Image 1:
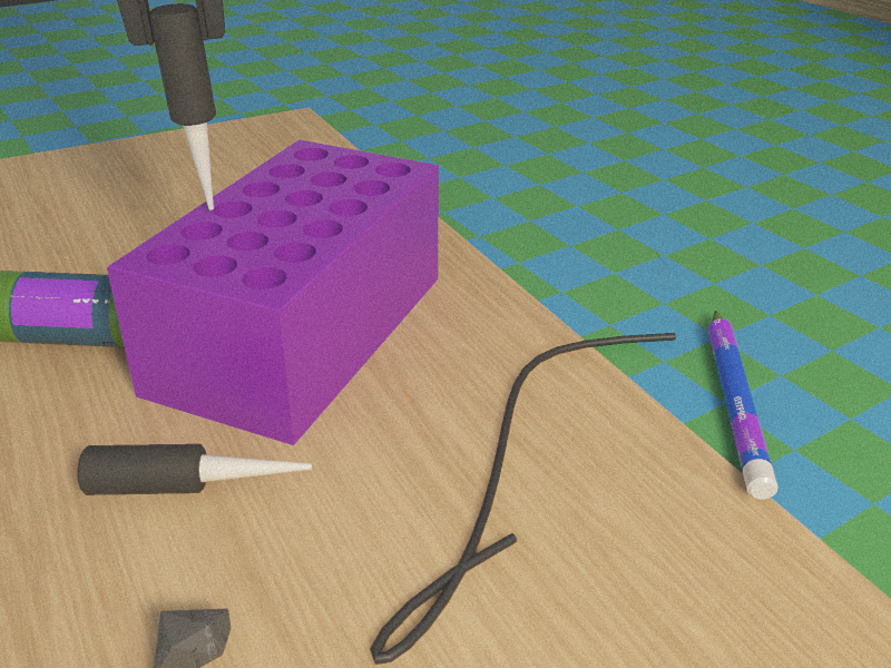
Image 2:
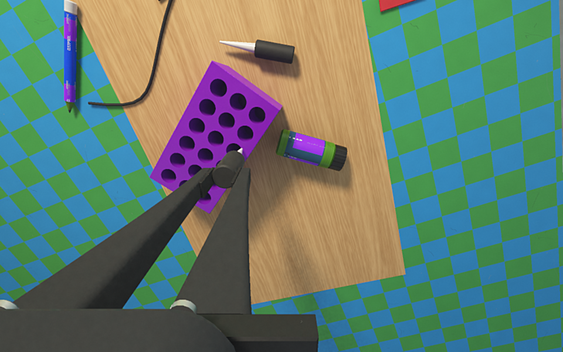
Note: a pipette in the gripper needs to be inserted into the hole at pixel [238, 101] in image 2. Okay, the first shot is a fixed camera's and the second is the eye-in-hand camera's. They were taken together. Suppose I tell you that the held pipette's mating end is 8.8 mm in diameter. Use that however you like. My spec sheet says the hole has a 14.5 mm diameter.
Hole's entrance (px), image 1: (215, 265)
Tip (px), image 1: (211, 208)
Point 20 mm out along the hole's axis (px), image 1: (207, 211)
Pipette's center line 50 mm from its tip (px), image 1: (185, 75)
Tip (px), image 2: (241, 149)
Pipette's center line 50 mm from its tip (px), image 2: (230, 166)
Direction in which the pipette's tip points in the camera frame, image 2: [0.00, -0.35, 0.94]
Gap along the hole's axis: 1.9 mm
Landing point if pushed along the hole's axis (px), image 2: (242, 148)
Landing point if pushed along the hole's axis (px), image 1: (211, 213)
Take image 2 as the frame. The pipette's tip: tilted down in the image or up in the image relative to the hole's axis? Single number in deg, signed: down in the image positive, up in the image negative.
-0.3
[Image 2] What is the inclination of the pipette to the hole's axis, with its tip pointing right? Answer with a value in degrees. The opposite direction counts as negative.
-2.4
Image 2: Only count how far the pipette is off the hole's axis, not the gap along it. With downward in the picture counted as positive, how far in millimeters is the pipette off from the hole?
+40.4 mm
